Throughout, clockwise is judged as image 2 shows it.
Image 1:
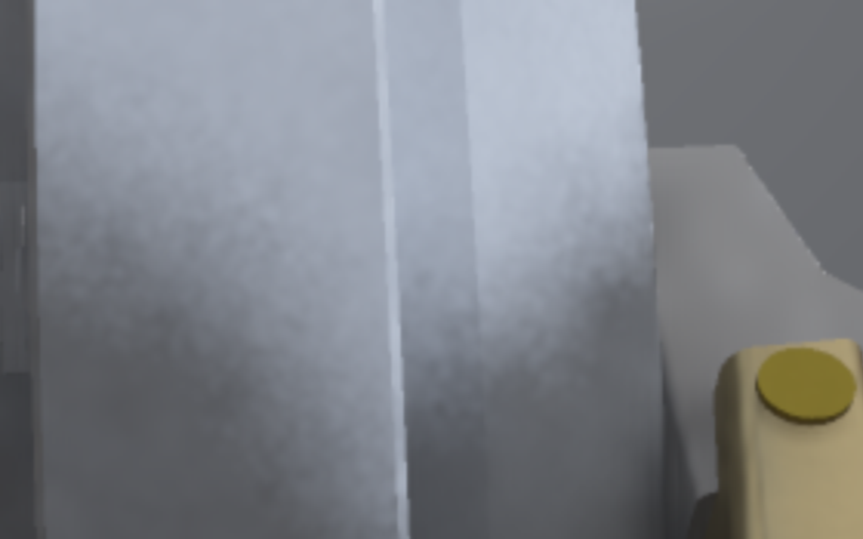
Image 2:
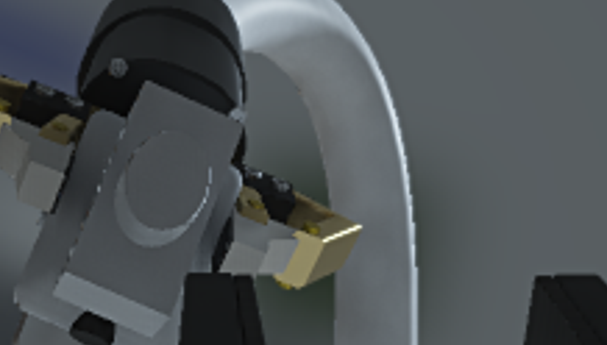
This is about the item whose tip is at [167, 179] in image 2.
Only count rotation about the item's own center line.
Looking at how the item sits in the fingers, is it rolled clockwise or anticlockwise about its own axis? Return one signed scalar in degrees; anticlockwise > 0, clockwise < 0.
-3

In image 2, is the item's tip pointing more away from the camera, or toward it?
Toward
